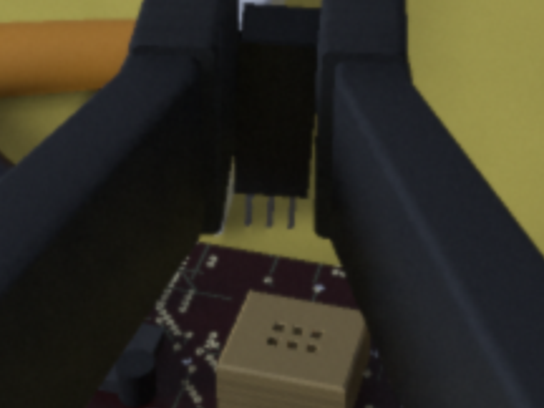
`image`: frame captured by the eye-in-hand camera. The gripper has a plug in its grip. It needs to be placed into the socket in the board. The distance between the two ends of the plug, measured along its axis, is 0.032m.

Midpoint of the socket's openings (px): (295, 337)
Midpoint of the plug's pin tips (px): (270, 216)
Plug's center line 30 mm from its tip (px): (281, 35)
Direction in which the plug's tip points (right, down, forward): [-0.09, 0.76, 0.64]
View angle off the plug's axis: 39°
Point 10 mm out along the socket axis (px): (295, 278)
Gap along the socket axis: 22 mm
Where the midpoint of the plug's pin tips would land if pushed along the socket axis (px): (272, 348)
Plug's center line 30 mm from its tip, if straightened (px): (267, 3)
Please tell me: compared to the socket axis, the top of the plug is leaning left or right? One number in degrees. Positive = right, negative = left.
3
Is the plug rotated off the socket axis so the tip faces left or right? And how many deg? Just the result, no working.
Left, 3°
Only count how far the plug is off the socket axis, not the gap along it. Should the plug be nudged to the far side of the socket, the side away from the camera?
Yes
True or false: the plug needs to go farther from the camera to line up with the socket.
True
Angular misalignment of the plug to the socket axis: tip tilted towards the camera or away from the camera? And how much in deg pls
Away, 11°
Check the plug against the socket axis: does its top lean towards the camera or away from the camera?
Towards
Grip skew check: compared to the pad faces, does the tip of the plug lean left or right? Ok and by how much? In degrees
Left, 3°
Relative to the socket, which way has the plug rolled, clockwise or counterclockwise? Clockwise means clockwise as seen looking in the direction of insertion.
Counterclockwise
